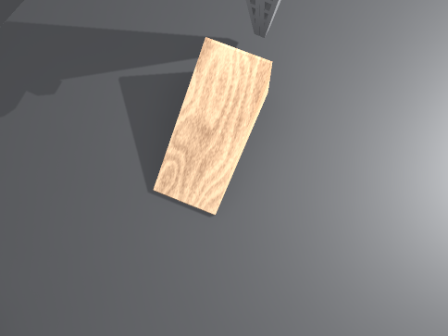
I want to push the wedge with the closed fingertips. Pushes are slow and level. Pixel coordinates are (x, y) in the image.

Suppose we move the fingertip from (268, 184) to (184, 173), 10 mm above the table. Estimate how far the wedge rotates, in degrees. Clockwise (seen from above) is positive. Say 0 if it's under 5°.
31
